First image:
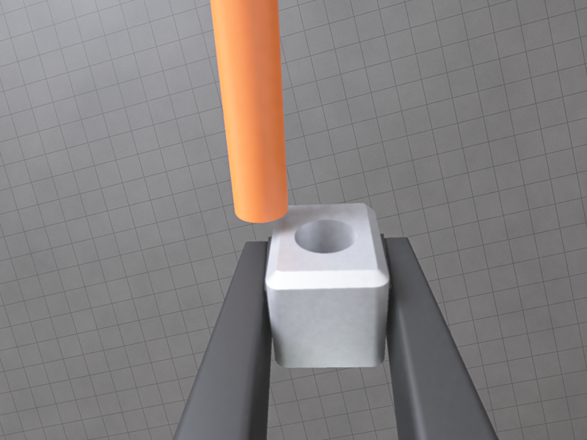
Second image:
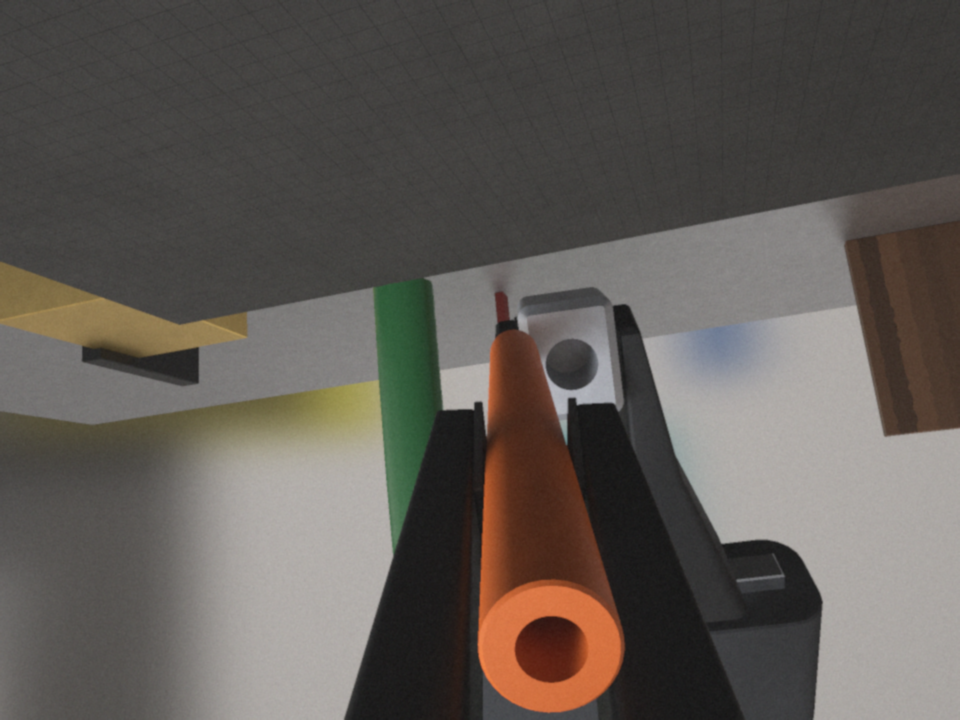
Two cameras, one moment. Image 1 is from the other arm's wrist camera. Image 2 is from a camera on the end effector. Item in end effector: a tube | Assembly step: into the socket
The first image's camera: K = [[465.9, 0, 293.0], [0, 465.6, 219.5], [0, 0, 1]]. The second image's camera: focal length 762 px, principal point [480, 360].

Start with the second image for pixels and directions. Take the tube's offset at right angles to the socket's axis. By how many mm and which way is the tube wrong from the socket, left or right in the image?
15 mm left
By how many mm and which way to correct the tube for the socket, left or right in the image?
15 mm right
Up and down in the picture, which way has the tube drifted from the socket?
Up
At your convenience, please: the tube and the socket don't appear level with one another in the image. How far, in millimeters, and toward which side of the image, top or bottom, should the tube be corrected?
Toward the bottom, 4 mm
